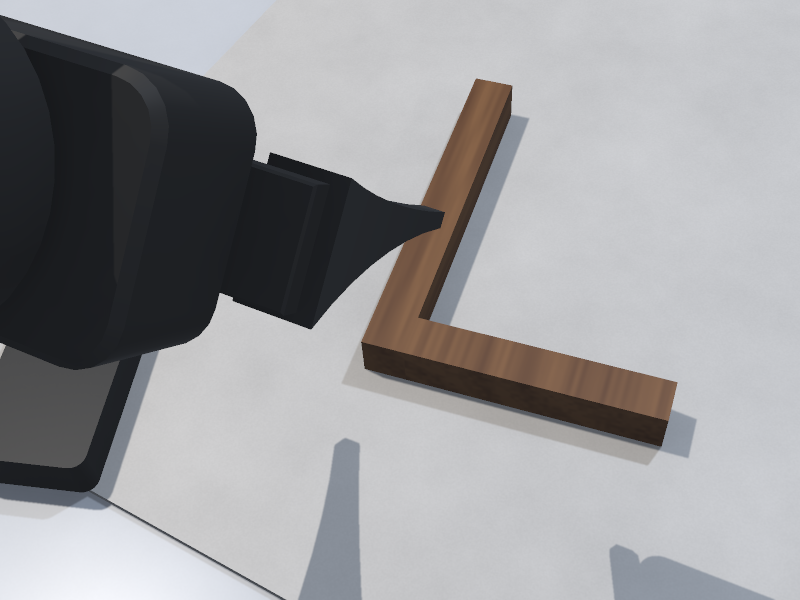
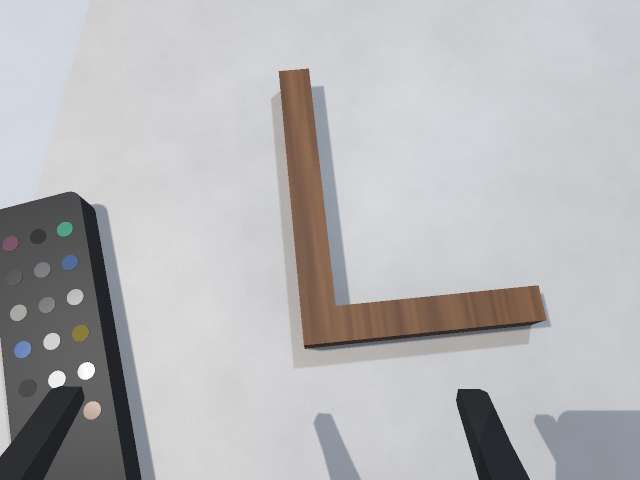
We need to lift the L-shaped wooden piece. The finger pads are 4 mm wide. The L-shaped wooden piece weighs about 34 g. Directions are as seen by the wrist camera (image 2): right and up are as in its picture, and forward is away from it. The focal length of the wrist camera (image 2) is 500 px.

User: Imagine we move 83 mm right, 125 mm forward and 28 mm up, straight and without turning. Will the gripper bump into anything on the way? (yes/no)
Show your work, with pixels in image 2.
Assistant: Path of the gripper's tip: [270, 393] to [477, 250]
Height above the table: 119 mm to 8 mm
Nothing is in the way.
Answer: no
